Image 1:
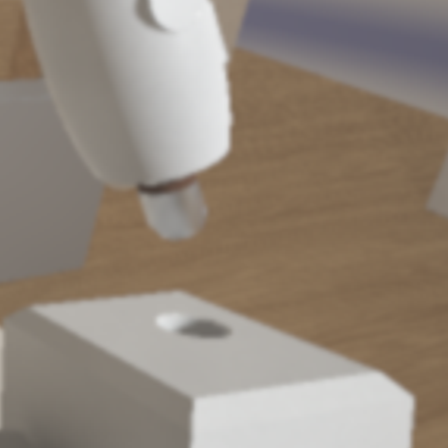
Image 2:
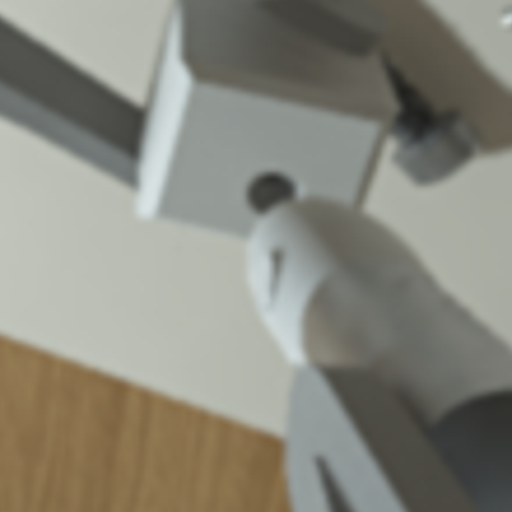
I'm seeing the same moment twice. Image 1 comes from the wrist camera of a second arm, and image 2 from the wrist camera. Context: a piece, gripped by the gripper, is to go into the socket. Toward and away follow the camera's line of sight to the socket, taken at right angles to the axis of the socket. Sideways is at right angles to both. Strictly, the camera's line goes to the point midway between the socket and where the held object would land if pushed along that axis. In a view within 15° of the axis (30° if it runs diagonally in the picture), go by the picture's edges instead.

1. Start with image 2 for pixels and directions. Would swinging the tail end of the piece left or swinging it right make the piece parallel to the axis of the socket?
left
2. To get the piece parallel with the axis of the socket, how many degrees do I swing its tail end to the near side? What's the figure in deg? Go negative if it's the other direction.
-19
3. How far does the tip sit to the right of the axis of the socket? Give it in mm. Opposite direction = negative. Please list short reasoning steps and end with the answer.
Tip at (291, 234), socket at (273, 195)
Gap along the axis ≈ 10.6 mm
Pushed straight in, it lands at (284, 188)
Its miss has a component of 11.6 px right
Scale that way ≈ 7.71 px/mm
Offset = 11.6 / 7.71 = 1.5 mm
=> +1.5
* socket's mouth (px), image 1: (193, 325)
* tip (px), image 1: (181, 230)
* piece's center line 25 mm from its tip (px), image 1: (115, 17)
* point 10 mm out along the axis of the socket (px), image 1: (198, 237)
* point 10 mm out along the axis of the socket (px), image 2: (279, 238)
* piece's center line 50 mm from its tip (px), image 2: (423, 385)
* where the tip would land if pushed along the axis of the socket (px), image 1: (175, 323)
